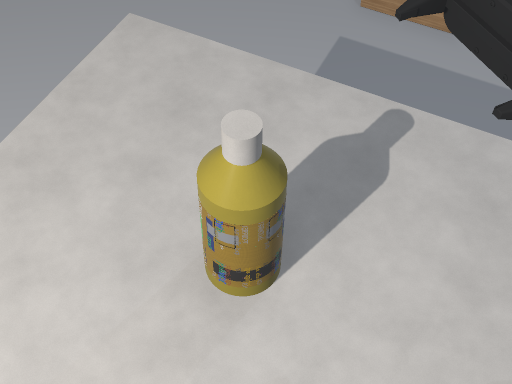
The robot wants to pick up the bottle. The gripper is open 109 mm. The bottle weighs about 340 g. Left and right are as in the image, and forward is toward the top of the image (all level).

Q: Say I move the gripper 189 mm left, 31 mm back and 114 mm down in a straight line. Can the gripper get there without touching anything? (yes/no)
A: no
